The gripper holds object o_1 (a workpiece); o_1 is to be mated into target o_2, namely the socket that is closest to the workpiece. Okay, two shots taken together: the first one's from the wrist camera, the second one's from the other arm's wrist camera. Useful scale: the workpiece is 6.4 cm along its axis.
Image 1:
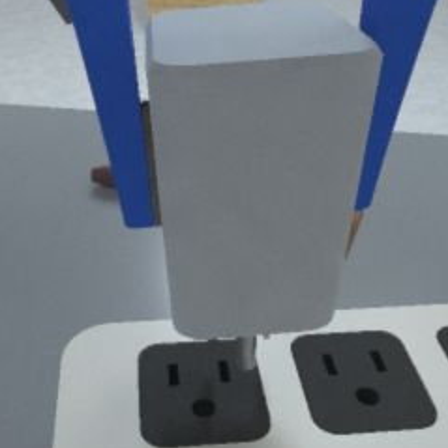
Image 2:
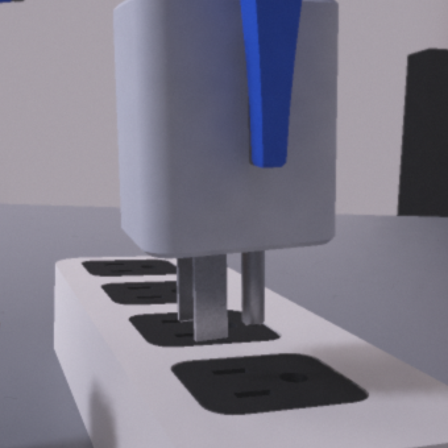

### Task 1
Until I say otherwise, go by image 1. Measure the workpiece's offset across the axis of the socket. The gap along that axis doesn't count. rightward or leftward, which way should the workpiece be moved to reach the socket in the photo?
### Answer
leftward

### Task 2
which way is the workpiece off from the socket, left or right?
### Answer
right

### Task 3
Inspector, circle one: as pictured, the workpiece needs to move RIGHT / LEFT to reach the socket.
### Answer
Left

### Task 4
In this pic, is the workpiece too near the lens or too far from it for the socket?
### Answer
Too far

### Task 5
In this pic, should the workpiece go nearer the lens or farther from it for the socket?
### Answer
Nearer

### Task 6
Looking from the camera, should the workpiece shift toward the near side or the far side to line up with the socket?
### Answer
Near side

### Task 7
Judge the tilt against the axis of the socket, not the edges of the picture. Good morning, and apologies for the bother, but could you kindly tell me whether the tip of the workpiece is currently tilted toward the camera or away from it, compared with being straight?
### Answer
Toward

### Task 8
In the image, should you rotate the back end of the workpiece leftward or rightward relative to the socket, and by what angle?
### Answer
Rightward, 3.9°

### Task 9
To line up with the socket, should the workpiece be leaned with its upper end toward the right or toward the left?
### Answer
Its upper end should be leaned toward the right.

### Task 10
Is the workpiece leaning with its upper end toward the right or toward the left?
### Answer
Its upper end is leaning toward the left.
